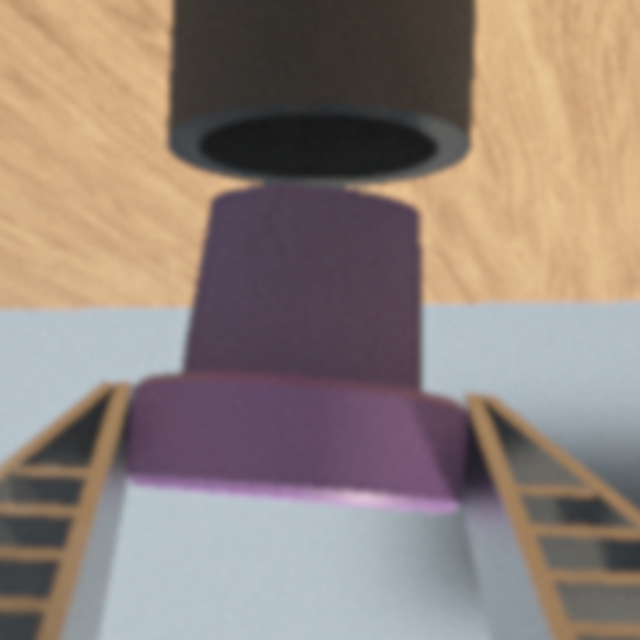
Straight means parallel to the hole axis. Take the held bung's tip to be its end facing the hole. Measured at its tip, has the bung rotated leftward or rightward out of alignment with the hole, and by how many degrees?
Rightward, 2.6°
